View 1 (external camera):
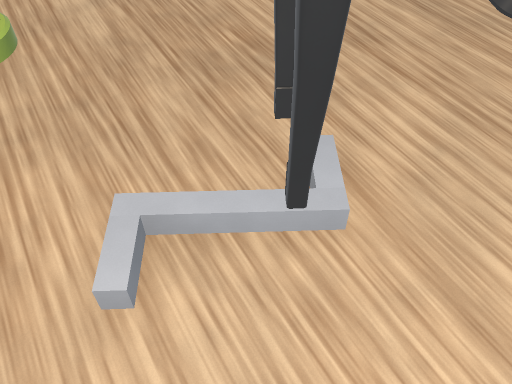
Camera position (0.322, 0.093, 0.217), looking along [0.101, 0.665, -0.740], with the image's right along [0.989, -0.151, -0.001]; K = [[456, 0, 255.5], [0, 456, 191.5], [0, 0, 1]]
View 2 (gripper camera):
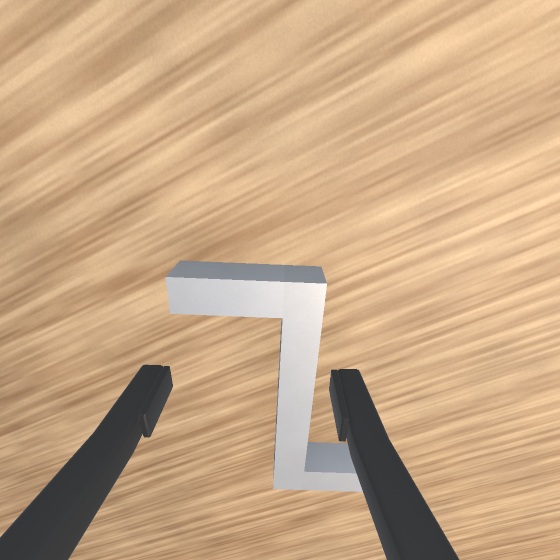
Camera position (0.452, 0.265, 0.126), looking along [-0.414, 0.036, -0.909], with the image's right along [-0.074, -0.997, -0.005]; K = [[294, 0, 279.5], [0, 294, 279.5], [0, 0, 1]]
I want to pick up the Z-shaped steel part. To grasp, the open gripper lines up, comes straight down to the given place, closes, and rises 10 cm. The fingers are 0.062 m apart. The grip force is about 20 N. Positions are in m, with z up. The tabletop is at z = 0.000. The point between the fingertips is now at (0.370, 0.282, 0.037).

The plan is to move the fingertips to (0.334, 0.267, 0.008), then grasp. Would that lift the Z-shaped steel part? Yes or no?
Yes

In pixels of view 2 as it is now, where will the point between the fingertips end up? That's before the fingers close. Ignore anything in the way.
(293, 388)

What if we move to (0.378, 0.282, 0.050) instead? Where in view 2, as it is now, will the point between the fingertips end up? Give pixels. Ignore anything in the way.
(244, 386)

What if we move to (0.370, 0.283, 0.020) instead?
(254, 351)

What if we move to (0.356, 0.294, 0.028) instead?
(231, 388)

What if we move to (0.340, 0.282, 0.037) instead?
(258, 430)
